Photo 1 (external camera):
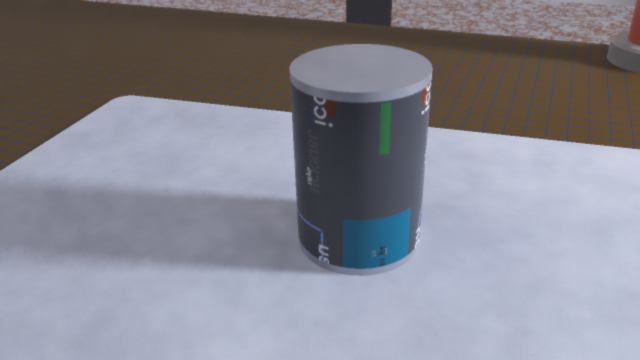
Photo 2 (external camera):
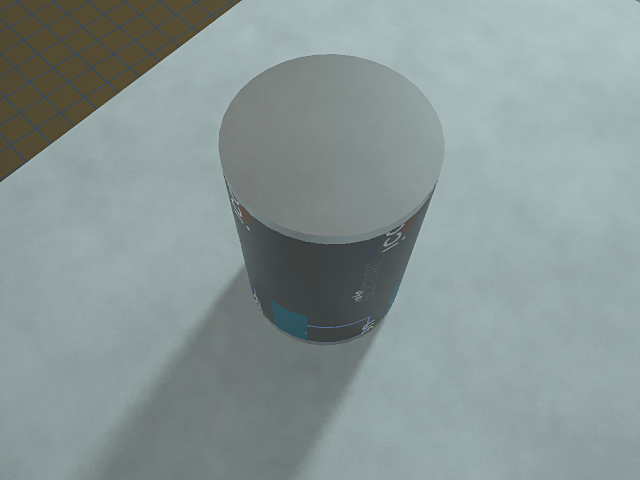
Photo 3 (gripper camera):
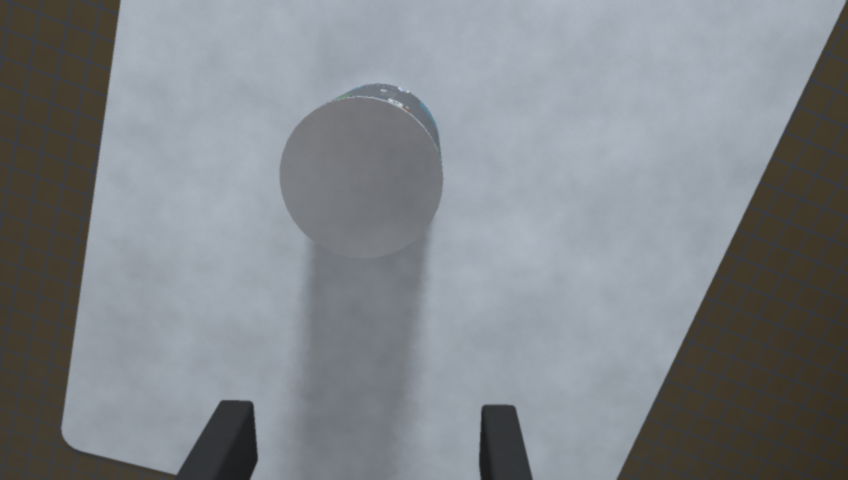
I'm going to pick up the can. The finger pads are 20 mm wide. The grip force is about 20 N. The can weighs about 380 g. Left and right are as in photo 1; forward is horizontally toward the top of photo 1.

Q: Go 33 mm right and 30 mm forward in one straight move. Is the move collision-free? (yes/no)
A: yes
